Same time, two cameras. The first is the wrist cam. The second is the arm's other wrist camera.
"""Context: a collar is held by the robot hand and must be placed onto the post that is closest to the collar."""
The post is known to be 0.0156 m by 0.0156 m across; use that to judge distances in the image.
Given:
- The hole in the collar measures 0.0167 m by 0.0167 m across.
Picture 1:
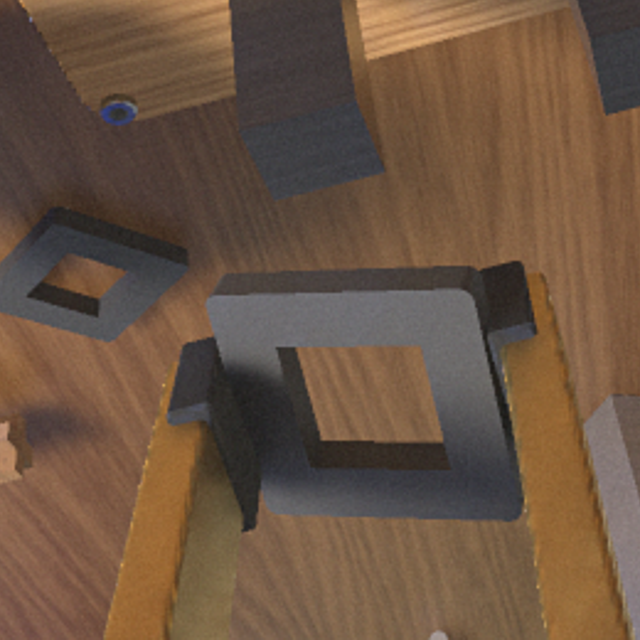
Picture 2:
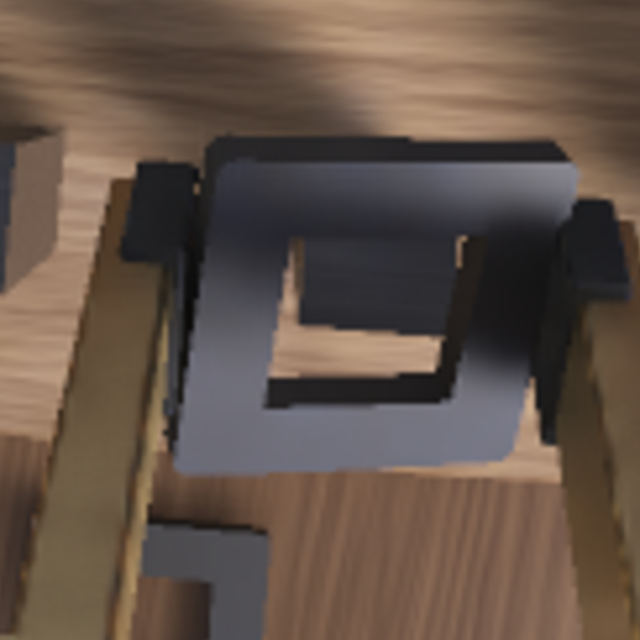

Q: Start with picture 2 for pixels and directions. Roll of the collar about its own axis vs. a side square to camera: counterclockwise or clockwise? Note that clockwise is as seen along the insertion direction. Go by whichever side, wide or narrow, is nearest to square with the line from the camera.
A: Clockwise

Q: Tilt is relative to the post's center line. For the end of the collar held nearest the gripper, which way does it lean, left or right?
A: right

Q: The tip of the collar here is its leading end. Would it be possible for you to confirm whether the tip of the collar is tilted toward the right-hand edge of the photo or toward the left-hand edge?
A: It is tilted toward the left-hand edge.

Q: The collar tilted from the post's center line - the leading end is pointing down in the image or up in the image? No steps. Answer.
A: Up

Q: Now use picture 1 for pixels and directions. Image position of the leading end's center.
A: (374, 382)

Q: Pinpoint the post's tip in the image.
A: (314, 152)

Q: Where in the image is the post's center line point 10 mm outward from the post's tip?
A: (321, 214)

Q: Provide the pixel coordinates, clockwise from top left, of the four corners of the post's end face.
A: (238, 131), (356, 100), (385, 172), (274, 201)

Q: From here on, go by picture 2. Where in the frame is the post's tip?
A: (380, 257)

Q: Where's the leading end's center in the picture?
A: (359, 294)

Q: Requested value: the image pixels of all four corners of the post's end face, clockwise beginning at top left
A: (311, 175), (463, 188), (449, 338), (297, 326)

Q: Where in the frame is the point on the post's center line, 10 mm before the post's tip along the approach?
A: (386, 268)

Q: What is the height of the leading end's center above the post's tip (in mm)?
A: 34.5 mm

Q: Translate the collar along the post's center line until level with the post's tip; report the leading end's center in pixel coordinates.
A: (345, 254)

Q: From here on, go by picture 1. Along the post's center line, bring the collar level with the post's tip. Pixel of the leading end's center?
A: (340, 146)

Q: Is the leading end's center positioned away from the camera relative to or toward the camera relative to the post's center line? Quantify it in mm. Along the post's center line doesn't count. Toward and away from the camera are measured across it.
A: Toward, 0.6 mm
